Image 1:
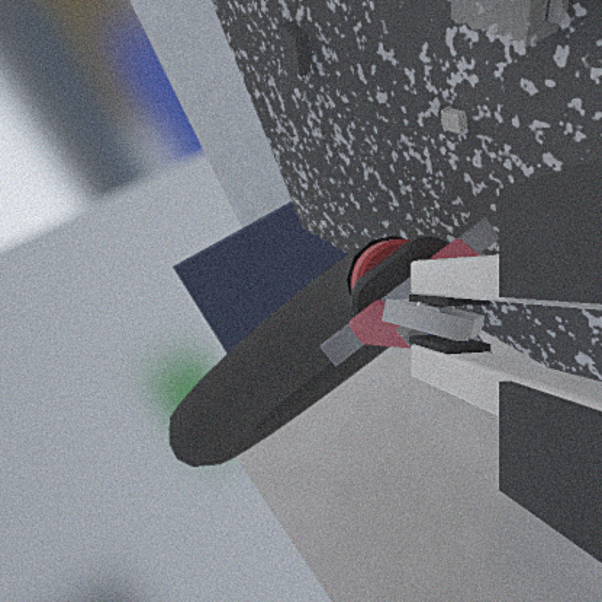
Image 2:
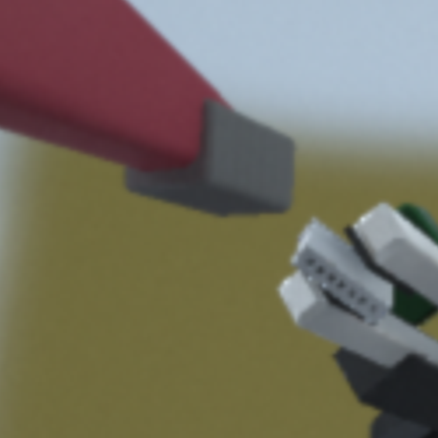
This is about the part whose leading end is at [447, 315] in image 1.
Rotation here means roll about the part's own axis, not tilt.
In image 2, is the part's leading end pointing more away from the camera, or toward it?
toward

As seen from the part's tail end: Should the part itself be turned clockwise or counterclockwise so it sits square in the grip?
counterclockwise

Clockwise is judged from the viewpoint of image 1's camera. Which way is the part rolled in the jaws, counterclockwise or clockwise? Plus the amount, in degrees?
13 degrees clockwise
